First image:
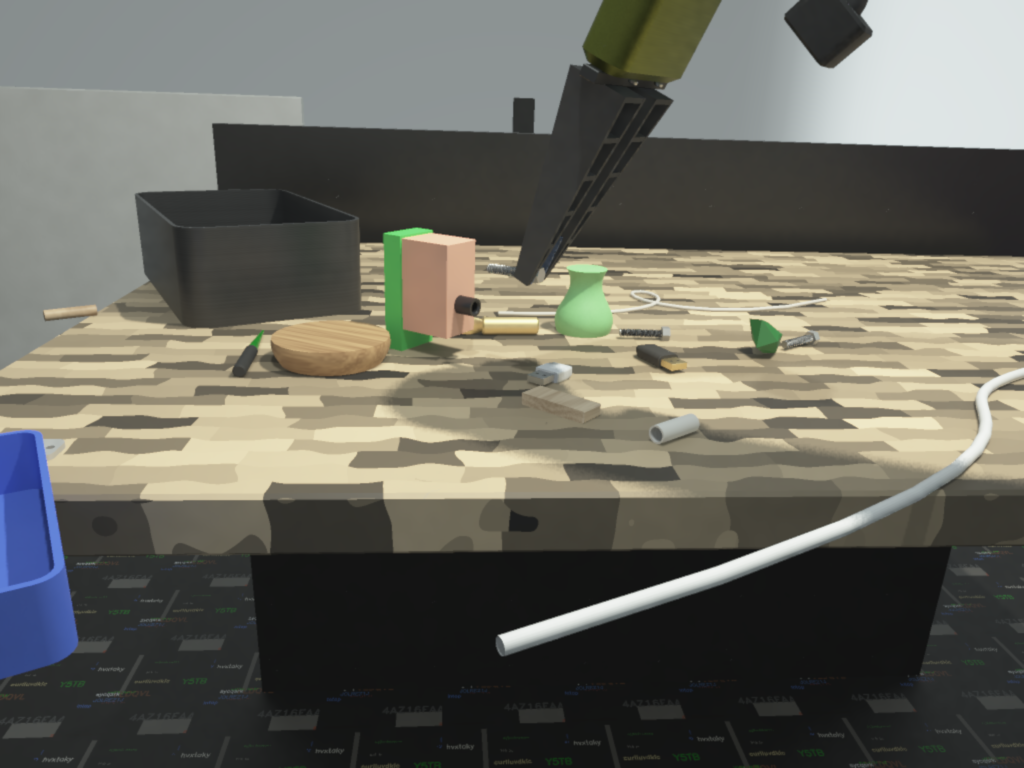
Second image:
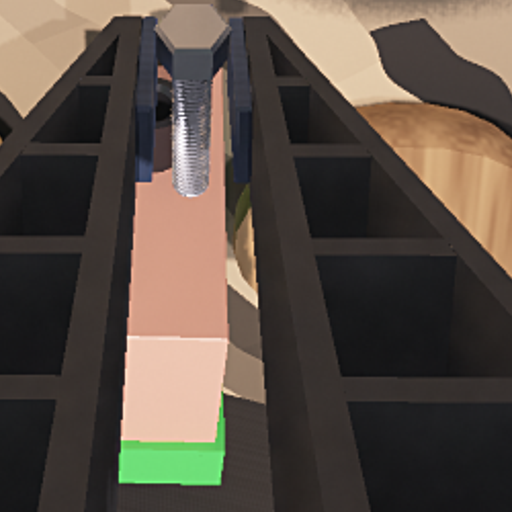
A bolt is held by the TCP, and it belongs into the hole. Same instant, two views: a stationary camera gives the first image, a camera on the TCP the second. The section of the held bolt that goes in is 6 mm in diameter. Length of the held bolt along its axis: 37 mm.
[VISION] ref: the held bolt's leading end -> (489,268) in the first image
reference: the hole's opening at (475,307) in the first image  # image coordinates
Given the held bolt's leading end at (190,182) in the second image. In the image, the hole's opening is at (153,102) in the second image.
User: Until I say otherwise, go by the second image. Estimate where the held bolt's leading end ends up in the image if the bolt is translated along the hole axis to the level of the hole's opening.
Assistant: (186,234)
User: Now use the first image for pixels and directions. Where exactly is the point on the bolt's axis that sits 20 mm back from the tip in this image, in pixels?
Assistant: (517,272)
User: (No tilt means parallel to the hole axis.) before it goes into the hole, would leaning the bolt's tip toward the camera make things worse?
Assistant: yes
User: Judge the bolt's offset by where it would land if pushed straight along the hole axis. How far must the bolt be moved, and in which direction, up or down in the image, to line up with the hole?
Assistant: 26 mm down
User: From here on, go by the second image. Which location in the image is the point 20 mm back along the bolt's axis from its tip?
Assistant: (191,103)
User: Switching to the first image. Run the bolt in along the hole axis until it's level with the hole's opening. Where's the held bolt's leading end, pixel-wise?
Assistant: (470,265)
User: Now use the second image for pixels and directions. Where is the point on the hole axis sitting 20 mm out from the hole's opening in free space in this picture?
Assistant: (156,26)
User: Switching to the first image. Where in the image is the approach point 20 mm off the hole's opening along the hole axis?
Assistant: (501,312)
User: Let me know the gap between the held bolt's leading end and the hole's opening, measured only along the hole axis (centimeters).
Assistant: 1.4 cm
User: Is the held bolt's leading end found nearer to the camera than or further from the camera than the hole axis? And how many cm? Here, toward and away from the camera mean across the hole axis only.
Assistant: Nearer, 1.3 cm
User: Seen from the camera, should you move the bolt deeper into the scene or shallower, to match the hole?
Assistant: Deeper
